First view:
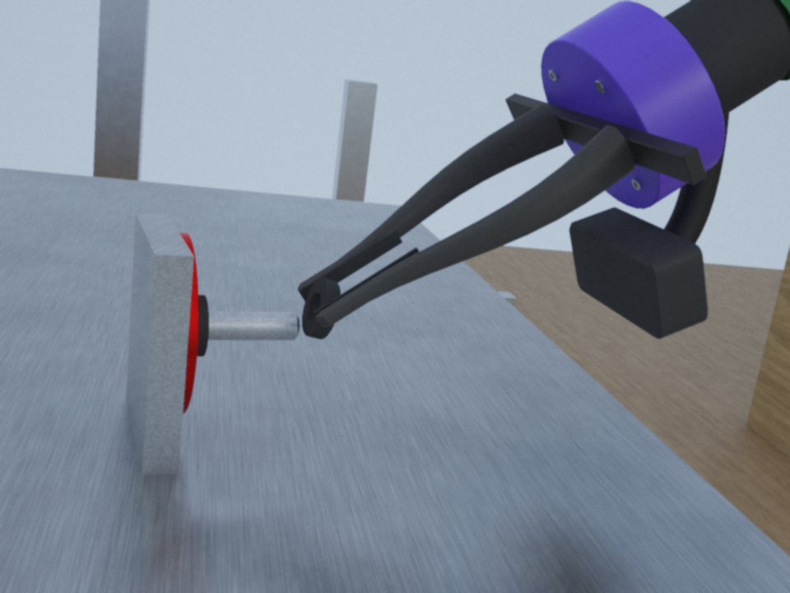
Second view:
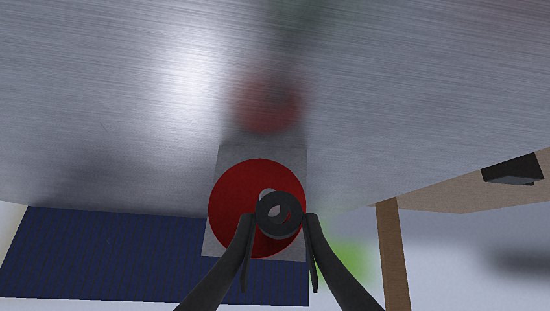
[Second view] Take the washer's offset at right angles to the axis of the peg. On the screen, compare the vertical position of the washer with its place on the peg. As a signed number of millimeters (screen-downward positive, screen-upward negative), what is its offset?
+9.8 mm
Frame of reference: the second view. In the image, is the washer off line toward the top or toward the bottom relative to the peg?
Toward the bottom
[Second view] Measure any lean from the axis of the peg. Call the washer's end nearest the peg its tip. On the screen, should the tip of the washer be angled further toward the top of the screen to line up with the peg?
Yes
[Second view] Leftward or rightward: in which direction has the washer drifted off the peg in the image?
Rightward
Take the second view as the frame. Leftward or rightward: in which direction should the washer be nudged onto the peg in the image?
Leftward
